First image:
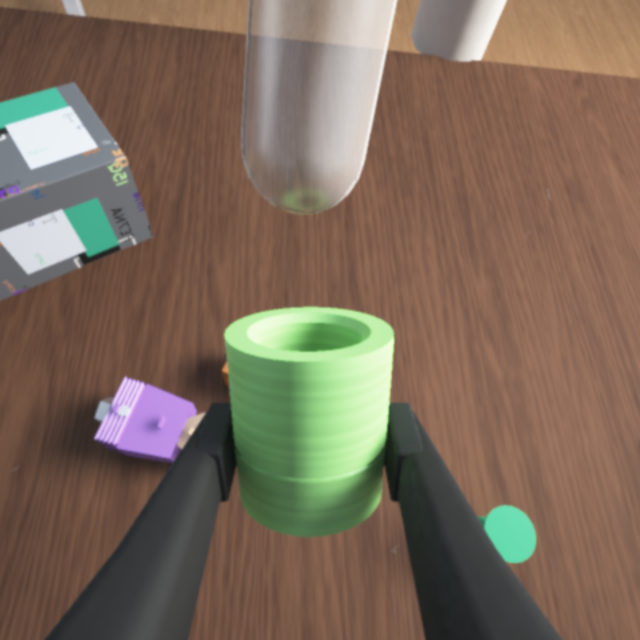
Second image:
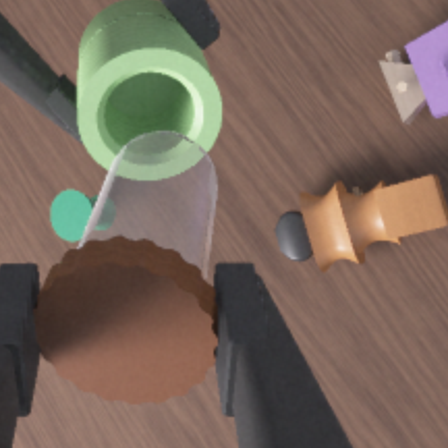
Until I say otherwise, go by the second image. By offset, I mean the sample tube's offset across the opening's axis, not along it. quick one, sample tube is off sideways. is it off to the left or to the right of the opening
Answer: to the right
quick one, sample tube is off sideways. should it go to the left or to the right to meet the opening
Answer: to the left
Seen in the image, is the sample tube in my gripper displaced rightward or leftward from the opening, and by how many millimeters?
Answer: Rightward, 2 mm
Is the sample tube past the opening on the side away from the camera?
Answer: No
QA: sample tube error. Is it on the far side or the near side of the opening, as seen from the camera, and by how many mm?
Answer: Near side, 1 mm
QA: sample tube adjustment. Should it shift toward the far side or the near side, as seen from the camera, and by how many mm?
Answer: Far side, 1 mm
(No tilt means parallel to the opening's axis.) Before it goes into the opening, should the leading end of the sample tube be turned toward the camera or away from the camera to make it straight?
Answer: toward
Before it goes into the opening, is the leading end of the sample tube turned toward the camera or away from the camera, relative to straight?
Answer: away
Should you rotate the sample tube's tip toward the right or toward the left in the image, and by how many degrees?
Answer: Toward the left, 13°
